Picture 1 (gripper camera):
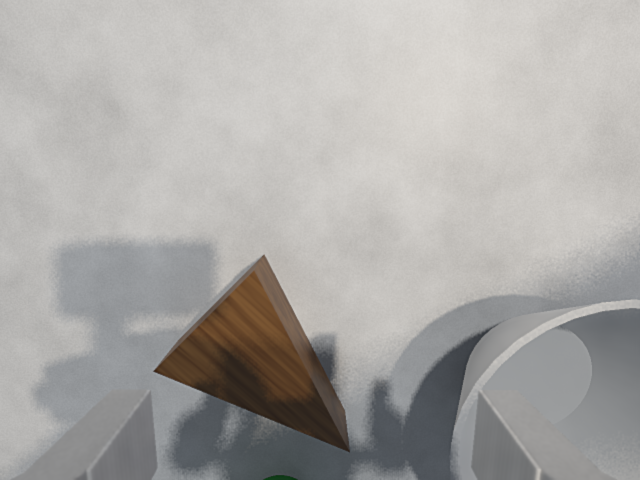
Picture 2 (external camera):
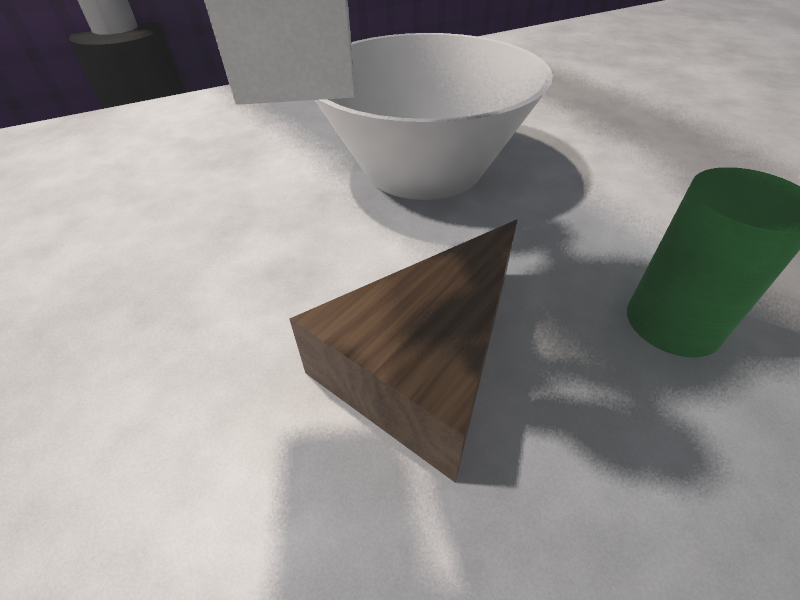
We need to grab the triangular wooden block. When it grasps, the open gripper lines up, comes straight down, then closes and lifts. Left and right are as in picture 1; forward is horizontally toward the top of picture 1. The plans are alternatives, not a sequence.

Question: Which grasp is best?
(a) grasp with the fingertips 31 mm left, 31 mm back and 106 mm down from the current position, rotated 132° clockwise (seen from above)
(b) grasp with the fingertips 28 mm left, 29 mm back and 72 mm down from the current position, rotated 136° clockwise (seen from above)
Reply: (a)
